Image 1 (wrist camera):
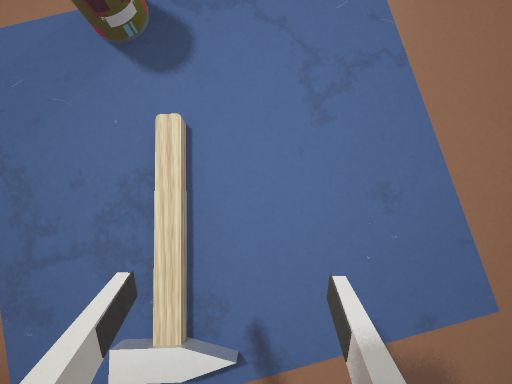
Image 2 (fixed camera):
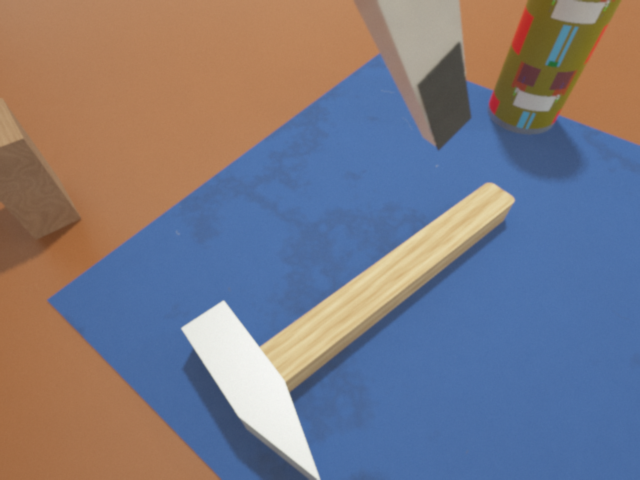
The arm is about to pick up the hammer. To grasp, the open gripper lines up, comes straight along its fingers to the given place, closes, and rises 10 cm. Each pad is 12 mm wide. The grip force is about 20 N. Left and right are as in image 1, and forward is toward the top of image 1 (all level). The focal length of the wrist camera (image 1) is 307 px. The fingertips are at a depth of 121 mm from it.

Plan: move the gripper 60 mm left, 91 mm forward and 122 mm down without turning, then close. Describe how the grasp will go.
It swings in the fingers, since they grip too far from its center of mass.

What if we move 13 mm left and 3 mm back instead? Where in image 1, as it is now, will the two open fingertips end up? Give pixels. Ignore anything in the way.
(103, 291) and (296, 294)

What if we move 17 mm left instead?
(93, 283) and (285, 286)

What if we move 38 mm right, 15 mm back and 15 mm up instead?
(228, 336) and (453, 339)
